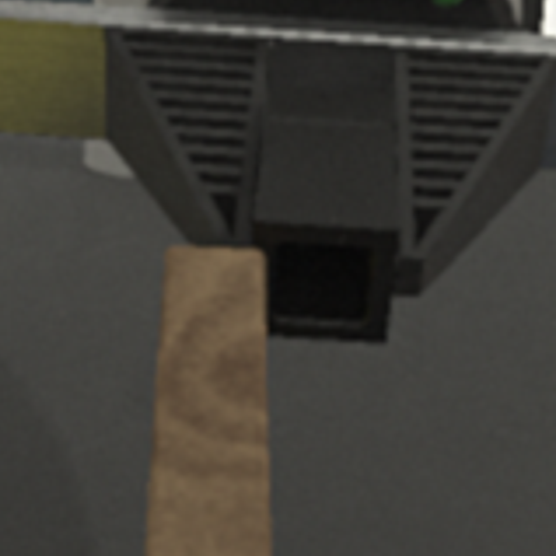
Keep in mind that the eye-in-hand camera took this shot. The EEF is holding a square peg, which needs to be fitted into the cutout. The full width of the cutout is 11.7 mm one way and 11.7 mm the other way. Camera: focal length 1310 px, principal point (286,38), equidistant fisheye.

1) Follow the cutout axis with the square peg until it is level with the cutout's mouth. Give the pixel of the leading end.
(215,258)

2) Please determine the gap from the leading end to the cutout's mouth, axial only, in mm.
4.7 mm

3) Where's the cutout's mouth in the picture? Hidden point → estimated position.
(322,284)

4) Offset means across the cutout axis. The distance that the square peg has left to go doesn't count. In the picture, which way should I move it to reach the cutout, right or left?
right

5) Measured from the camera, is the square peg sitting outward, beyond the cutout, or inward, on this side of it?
Inward

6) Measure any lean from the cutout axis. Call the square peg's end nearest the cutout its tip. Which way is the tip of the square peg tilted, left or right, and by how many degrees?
Left, 5 degrees

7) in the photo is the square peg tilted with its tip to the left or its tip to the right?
left

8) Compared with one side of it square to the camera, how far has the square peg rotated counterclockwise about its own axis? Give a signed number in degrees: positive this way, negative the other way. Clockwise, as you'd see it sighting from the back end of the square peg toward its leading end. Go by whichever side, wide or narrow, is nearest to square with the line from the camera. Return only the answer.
-2

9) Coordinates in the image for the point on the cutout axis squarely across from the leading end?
(321,308)

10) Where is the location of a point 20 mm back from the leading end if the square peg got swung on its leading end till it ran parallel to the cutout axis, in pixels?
(194,393)

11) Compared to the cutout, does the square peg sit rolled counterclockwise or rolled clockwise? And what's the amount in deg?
Clockwise, 2 degrees

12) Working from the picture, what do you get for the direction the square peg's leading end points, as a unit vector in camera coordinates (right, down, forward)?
[-0.03, -0.49, 0.87]

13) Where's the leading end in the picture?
(212,281)

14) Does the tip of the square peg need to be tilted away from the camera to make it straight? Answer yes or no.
yes

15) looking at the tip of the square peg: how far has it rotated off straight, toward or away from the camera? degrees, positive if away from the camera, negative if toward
-3°
